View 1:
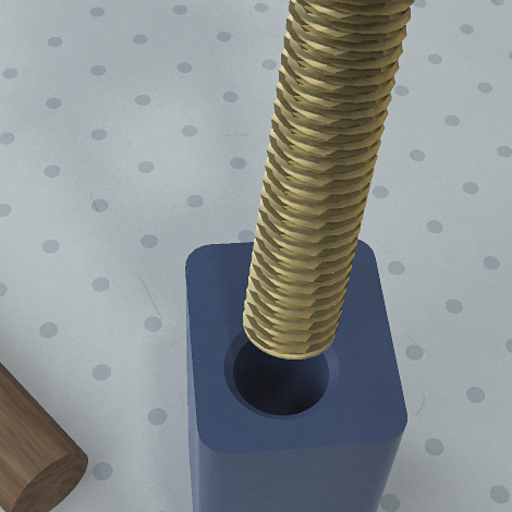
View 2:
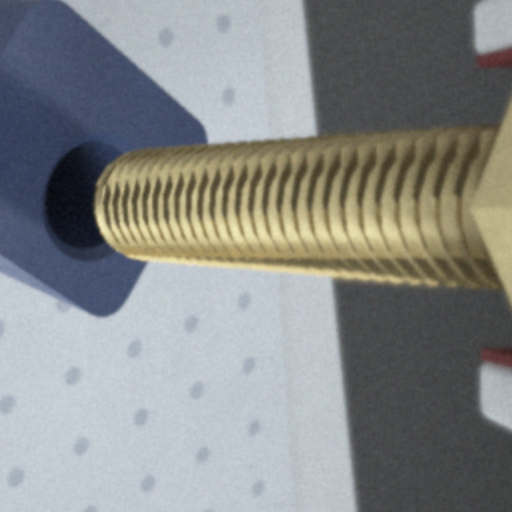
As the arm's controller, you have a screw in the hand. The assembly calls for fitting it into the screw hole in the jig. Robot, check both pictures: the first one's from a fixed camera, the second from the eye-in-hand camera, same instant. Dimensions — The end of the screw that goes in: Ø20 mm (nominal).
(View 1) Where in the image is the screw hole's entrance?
(281, 367)

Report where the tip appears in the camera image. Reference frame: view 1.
(289, 327)

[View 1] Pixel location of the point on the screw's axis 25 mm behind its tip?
(306, 234)

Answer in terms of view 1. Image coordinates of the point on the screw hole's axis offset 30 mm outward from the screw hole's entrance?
(291, 289)

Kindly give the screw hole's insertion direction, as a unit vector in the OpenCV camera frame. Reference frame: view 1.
[-0.06, 0.60, 0.80]

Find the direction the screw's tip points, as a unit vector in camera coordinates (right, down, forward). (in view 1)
[-0.12, 0.76, 0.64]

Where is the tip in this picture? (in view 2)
(139, 203)

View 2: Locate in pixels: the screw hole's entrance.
(96, 197)

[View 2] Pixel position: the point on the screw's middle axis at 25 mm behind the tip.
(220, 204)

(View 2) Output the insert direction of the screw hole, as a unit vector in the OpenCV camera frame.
[-0.61, -0.14, 0.78]

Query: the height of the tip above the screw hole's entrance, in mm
13.9

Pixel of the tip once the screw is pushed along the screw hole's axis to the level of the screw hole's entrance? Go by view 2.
(93, 189)

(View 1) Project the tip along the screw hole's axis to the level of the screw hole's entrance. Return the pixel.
(284, 361)

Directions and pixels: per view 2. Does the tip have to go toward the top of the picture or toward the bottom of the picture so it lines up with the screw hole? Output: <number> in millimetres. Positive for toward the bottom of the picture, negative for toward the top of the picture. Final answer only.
1.2

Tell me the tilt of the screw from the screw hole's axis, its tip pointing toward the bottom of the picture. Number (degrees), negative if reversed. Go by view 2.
9

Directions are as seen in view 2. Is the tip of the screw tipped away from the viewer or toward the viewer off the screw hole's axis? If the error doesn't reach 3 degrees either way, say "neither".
Away

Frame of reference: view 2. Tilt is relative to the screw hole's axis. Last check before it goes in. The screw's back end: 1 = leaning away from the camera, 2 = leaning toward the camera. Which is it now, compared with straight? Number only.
2

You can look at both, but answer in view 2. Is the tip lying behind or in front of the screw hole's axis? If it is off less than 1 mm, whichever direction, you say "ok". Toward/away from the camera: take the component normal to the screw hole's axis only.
In front

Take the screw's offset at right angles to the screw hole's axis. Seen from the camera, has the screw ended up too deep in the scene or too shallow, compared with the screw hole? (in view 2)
Too shallow

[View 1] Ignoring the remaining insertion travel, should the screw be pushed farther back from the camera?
No.
